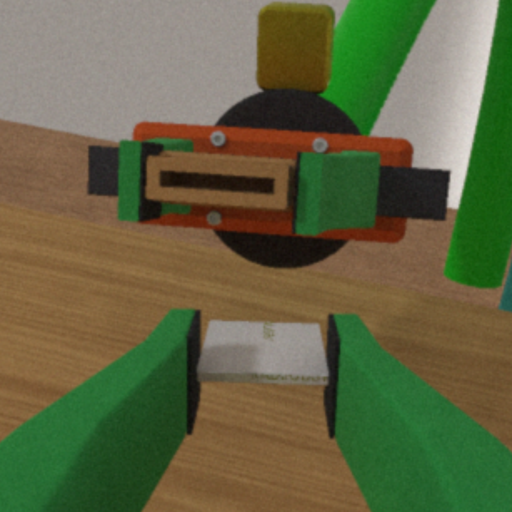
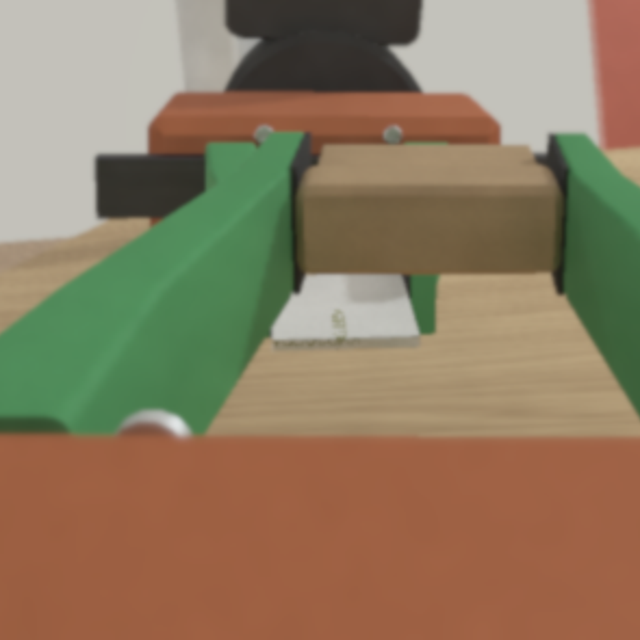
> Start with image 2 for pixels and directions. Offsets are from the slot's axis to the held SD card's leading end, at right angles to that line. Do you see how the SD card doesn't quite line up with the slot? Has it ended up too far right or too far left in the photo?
It's ended up too far left.
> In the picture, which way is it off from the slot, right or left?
left
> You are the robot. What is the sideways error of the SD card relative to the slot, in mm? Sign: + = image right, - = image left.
-11.0 mm
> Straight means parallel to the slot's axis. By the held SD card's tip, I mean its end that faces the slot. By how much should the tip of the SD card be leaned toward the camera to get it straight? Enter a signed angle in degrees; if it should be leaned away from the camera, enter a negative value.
-6°
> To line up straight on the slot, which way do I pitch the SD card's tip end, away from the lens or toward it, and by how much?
Away from the lens, 6°
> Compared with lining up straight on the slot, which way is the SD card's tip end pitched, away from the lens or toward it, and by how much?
Toward the lens, 6°
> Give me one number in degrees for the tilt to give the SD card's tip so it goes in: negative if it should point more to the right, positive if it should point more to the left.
+6°
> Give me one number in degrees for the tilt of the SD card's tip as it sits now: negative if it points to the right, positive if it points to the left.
-6°
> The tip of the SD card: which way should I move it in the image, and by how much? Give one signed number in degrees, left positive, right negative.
6°
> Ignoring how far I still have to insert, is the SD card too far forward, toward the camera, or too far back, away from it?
It's too far back.
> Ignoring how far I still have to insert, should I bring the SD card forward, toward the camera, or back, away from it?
I should bring it forward.
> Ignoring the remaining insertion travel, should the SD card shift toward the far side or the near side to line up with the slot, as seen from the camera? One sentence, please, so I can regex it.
It should shift toward the near side.
